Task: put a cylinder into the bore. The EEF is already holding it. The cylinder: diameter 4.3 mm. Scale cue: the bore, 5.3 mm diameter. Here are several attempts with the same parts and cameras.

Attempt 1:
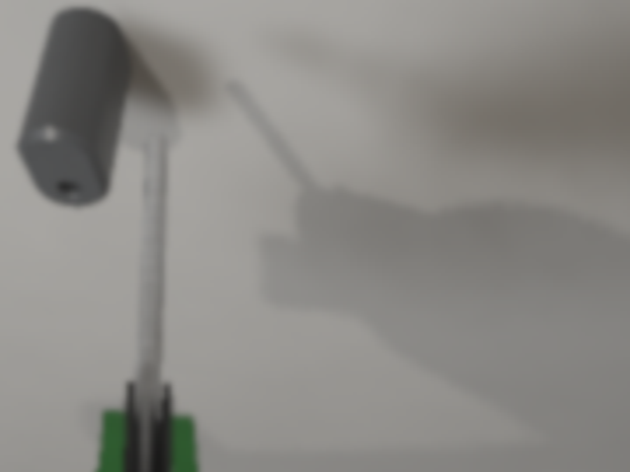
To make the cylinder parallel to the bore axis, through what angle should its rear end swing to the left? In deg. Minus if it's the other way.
+5

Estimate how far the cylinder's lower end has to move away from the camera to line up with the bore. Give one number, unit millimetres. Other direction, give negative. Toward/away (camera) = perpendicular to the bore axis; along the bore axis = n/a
+25
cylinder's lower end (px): [157, 139]

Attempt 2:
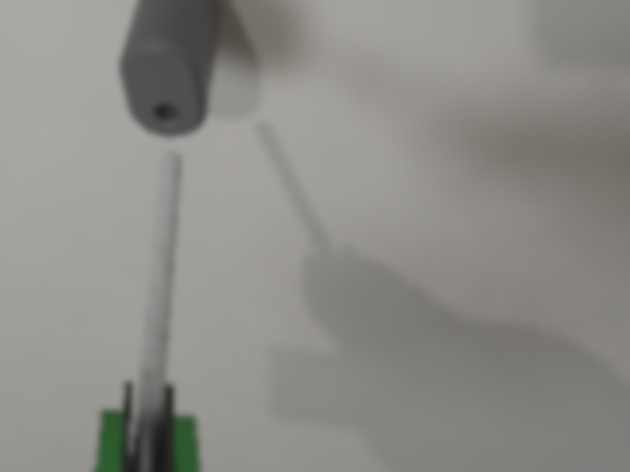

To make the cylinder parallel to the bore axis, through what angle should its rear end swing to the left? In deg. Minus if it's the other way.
+5

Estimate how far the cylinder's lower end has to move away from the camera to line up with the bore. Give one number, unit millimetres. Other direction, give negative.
+4
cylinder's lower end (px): [171, 156]

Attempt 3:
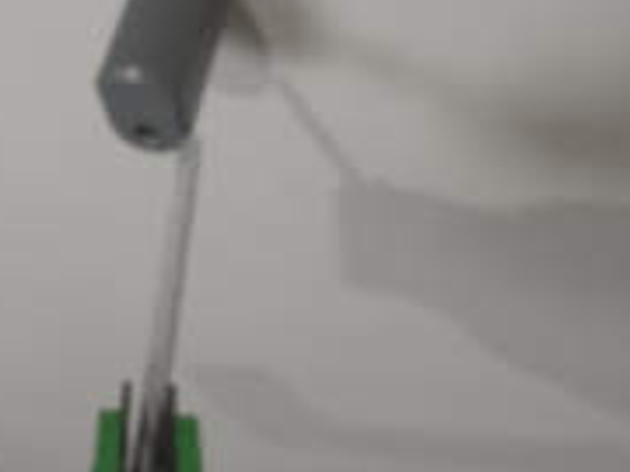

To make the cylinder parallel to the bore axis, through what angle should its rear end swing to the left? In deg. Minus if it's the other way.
+7

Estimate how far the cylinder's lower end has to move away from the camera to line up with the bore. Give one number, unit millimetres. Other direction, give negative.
+5
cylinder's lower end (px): [191, 141]

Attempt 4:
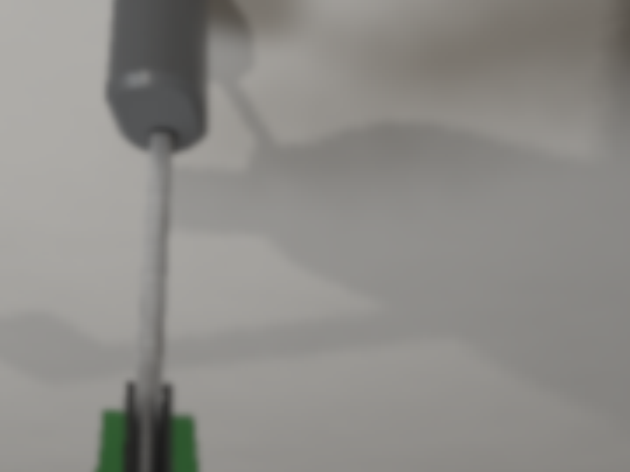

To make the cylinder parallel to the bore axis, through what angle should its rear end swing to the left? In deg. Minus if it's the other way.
-1

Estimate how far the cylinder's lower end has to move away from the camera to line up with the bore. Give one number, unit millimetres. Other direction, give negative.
0
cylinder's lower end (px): [161, 136]

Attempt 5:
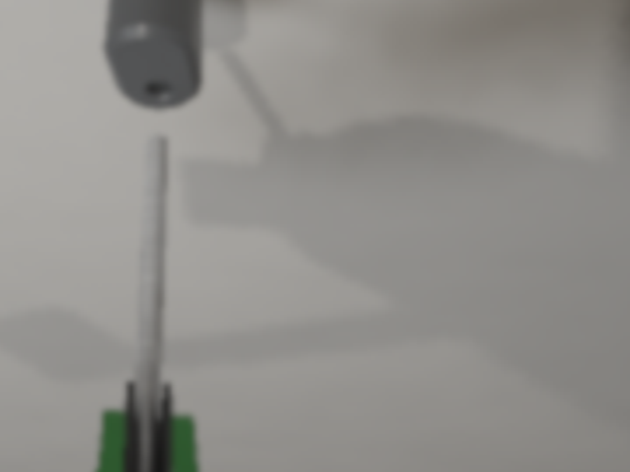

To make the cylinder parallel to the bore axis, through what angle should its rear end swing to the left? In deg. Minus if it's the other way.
0

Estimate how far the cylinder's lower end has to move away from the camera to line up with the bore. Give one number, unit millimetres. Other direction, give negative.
0
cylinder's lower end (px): [157, 139]

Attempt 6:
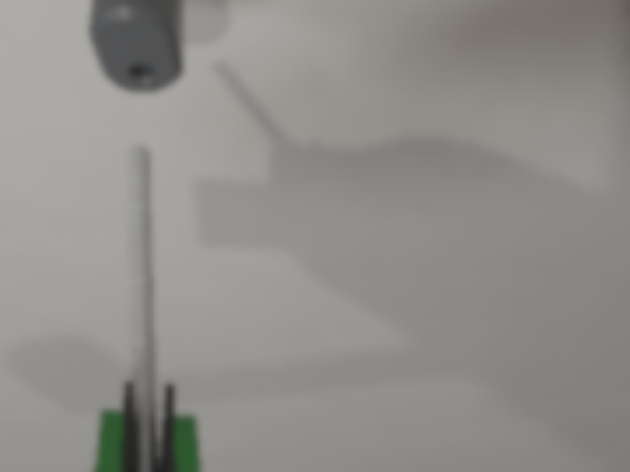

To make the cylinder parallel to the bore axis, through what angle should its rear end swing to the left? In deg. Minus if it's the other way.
+3

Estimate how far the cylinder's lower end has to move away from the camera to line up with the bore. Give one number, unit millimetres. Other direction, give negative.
-1
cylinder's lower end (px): [138, 150]

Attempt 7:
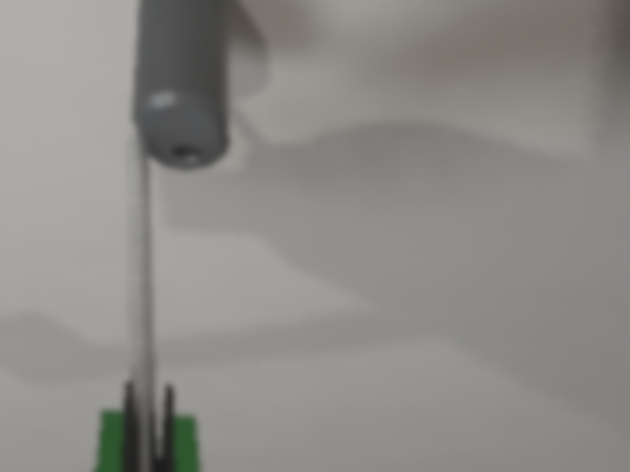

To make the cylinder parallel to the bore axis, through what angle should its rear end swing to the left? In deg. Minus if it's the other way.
+4

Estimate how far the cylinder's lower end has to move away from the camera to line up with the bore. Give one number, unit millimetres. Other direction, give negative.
+5
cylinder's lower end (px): [137, 139]

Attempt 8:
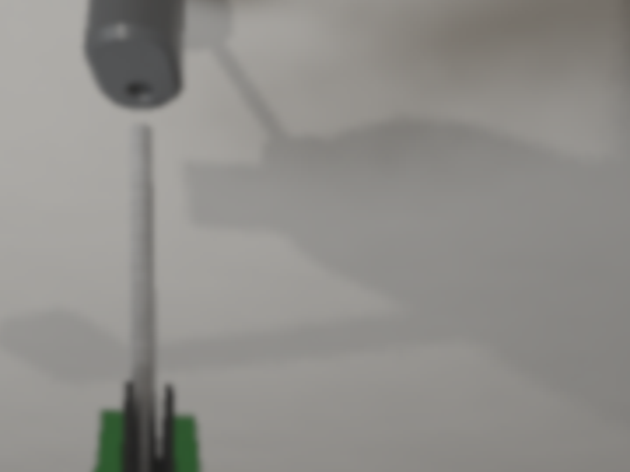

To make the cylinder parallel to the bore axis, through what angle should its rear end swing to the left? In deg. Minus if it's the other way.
+3

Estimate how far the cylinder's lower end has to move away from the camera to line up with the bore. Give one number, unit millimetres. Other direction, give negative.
+3
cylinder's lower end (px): [140, 128]
